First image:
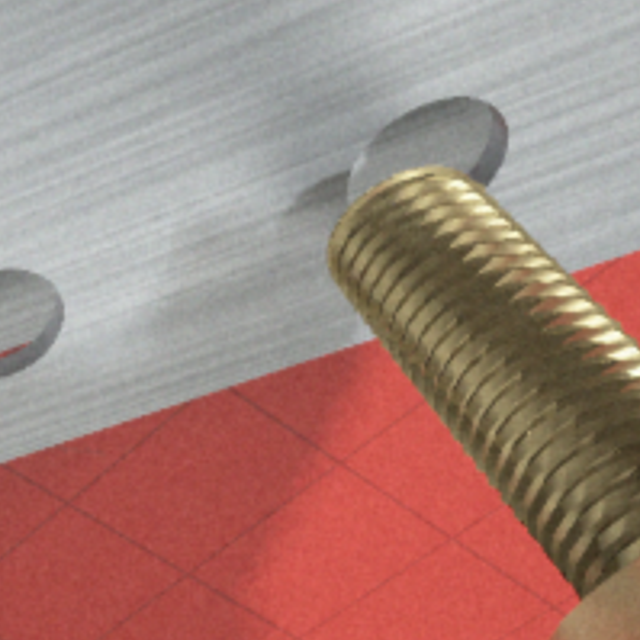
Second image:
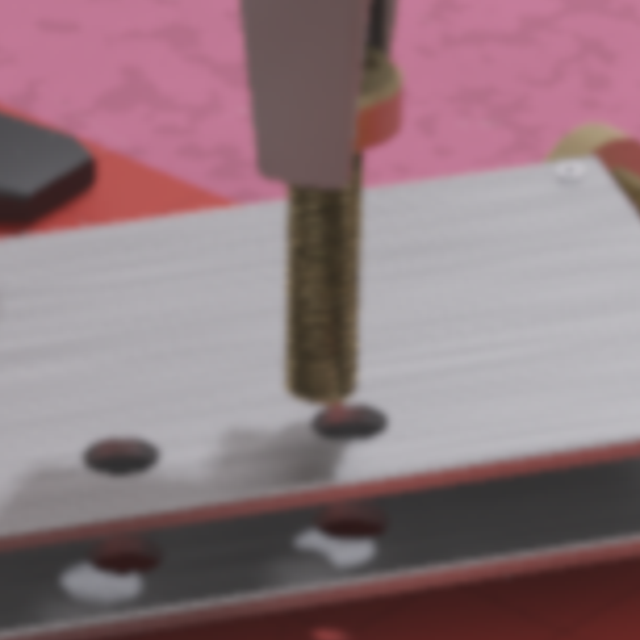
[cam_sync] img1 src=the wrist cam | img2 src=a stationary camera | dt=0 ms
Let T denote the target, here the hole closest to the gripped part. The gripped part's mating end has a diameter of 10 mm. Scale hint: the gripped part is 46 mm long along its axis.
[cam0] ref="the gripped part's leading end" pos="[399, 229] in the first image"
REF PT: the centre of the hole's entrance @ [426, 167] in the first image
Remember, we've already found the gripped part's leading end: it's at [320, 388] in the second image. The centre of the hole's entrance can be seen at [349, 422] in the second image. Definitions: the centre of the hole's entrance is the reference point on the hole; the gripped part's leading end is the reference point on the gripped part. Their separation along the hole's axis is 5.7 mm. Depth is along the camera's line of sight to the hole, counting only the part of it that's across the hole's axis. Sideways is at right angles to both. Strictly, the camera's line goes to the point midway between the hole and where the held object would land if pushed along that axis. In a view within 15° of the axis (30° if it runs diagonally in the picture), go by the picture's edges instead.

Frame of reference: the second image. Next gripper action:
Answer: Swing the gripped part's rear end 2° left, pivoting on its leading end. Shift the gripped part 4 mm right and 1 mm away from the camera. Then slide it straight in.

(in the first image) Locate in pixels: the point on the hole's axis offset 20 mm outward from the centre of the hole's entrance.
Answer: [566, 324]

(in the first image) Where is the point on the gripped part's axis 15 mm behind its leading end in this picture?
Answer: [509, 354]

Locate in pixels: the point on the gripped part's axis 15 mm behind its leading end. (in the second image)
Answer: [322, 285]

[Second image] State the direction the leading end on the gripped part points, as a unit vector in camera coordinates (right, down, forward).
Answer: [0.01, 0.89, 0.46]

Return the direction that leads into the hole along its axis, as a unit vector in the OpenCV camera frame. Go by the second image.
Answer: [0.05, 0.89, 0.45]

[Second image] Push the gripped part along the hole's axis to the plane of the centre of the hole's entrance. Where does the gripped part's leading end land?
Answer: [321, 426]

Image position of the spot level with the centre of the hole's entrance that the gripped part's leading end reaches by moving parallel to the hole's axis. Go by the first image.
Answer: [367, 189]

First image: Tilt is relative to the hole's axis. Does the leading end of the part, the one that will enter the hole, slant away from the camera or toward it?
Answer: toward

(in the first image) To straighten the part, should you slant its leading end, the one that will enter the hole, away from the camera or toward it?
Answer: away

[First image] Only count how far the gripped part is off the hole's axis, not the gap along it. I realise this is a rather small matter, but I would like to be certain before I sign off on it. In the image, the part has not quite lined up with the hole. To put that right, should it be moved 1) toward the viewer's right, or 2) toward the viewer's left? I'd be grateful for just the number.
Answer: 1

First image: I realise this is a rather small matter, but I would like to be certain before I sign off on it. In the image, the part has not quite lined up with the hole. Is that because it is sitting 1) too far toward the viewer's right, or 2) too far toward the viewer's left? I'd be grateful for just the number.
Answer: 2
